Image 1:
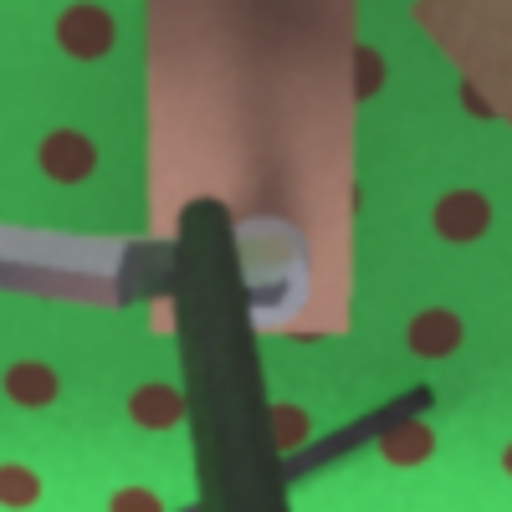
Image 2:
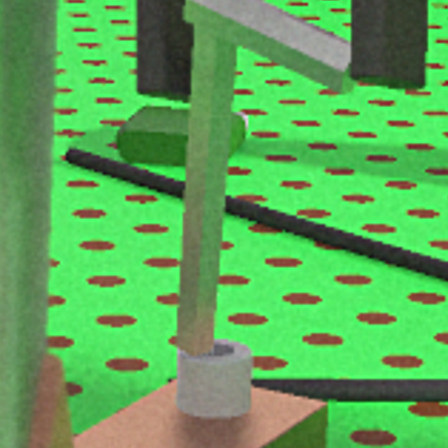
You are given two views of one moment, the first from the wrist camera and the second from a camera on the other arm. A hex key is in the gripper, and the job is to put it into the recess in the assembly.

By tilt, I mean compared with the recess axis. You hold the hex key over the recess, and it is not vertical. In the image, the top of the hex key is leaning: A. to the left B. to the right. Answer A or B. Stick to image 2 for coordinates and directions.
B

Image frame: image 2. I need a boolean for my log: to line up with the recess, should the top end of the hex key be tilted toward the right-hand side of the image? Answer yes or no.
no

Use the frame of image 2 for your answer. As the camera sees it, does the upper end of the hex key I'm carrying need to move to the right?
No

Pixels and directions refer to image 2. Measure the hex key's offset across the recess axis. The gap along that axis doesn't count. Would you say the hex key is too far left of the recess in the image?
Yes

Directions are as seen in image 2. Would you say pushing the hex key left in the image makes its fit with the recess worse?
Yes

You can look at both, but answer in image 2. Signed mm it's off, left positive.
3 mm

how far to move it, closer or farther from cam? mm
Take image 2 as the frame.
farther, 4 mm

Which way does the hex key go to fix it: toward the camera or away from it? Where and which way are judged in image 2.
Away from the camera, 4 mm.

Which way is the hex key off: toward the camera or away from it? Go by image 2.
Toward the camera, 4 mm.

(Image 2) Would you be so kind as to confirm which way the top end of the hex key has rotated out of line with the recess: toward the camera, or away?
Toward

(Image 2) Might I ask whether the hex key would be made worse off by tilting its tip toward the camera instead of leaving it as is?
No

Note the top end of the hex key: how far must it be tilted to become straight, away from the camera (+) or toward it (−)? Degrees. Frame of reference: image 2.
26°
